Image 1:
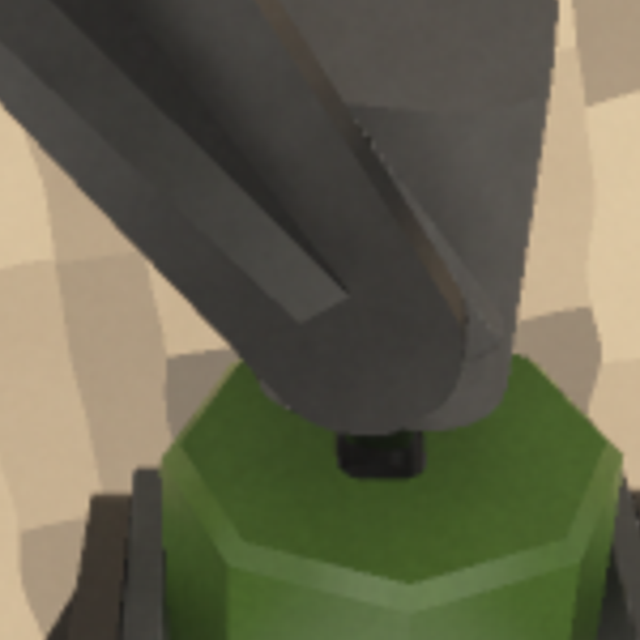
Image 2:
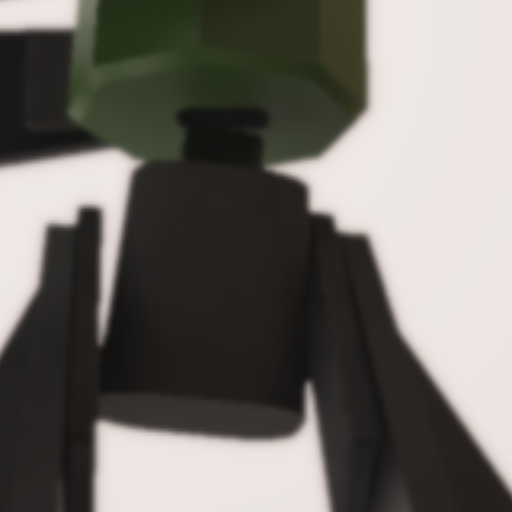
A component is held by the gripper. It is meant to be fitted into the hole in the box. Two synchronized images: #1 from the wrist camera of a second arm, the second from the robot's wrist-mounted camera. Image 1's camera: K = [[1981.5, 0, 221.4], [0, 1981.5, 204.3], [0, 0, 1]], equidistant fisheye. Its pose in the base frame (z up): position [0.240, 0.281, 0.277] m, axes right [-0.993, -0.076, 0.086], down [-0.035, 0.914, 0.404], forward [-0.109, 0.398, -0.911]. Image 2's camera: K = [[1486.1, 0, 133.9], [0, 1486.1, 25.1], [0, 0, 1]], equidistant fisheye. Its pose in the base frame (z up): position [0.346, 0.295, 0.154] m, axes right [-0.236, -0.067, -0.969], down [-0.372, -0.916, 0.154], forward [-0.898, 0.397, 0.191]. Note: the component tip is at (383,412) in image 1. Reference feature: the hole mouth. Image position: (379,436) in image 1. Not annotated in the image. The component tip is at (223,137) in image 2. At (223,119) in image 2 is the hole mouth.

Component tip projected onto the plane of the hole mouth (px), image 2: (223,119)
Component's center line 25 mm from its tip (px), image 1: (401,49)
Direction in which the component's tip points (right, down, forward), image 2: [0.11, -0.89, 0.45]
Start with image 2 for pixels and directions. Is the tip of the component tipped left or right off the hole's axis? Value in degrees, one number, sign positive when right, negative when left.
3
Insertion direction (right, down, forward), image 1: [0.00, 0.87, 0.50]
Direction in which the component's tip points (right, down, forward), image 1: [0.01, 0.84, 0.54]
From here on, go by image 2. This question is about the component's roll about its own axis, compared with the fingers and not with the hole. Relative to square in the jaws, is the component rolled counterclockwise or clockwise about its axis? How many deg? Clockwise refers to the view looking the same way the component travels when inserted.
0 degrees
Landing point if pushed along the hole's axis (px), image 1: (382,436)
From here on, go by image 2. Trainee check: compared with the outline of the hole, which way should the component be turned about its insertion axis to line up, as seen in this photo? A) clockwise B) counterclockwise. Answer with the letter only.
B
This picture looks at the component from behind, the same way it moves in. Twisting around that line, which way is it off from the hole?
Clockwise.
